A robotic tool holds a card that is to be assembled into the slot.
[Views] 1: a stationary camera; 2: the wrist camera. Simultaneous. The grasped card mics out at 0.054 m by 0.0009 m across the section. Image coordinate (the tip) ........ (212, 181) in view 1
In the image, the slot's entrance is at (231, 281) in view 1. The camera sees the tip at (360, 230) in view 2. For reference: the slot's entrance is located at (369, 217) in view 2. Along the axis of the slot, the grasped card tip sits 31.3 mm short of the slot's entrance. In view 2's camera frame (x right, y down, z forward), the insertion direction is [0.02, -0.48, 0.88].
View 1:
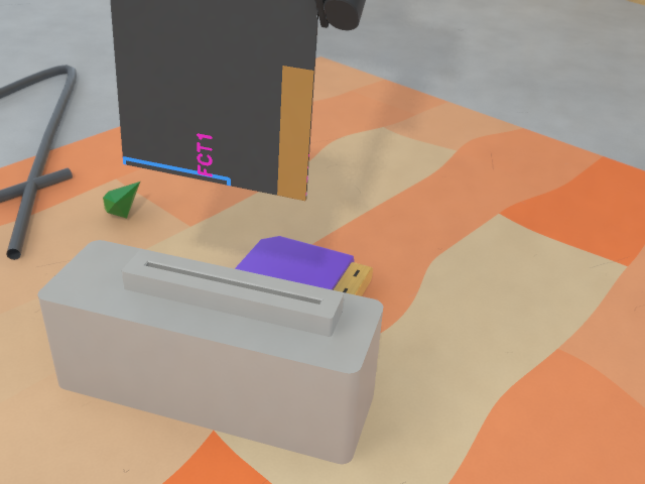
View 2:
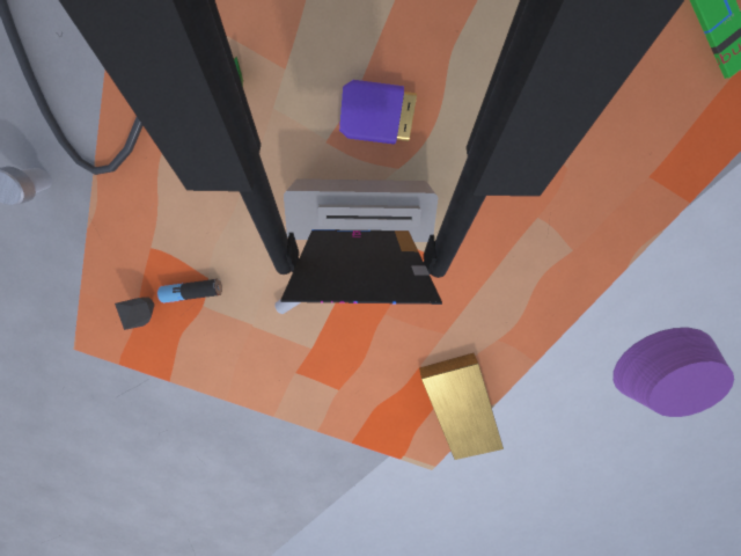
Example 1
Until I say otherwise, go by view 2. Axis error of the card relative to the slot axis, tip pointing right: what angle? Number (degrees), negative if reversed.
-1
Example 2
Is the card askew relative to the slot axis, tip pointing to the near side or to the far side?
Far side
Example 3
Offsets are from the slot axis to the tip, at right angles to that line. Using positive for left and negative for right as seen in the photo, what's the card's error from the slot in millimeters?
+5 mm
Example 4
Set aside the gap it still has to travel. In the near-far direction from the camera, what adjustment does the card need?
Move it farther from the camera.
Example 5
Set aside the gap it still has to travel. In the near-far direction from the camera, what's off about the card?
It's too near the camera.
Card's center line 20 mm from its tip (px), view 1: (211, 112)
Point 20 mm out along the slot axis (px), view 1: (228, 224)
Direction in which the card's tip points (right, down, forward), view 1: [-0.07, 0.86, 0.51]
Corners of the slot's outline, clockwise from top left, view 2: (326, 215), (411, 216), (411, 219), (327, 218)
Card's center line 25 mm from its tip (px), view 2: (360, 244)
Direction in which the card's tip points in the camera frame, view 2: [0.01, -0.42, 0.91]
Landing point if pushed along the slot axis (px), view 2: (360, 213)
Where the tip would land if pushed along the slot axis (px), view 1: (217, 273)
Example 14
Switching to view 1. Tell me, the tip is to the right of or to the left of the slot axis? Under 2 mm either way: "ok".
Left
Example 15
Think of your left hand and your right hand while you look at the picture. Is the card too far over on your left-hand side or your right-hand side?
It's too far over on the left-hand side.
